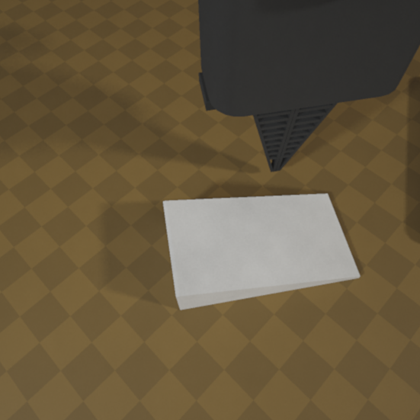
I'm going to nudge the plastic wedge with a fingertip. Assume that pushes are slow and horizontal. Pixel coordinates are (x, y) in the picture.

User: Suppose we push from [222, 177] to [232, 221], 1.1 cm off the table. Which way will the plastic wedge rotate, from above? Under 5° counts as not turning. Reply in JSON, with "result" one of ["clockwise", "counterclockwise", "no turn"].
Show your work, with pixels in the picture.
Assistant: In the picture, it goes mostly down.
The center of mass is at [237, 246].
The push's line passes through the center of mass.
Pushing down, through the center of mass, slides it with almost no turn.
Answer: {"result": "no turn"}
